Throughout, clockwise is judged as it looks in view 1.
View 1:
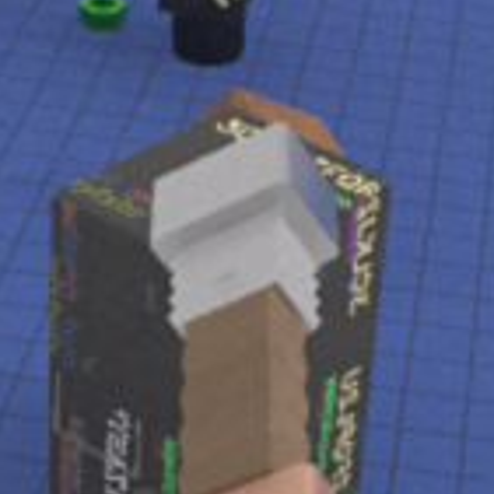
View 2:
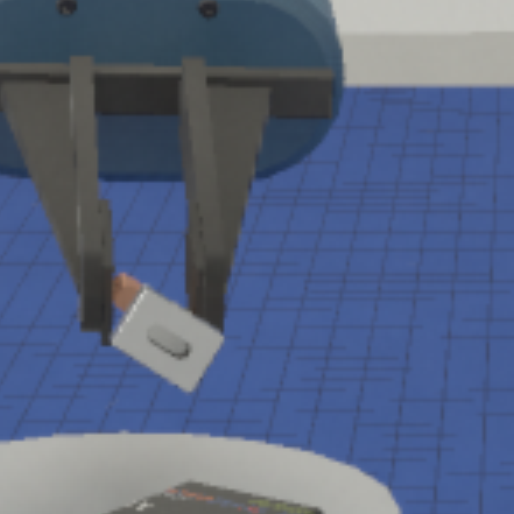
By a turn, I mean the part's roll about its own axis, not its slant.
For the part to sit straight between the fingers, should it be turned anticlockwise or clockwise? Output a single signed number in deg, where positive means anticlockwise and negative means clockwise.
-31
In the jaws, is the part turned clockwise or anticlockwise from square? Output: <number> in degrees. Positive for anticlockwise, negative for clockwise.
31
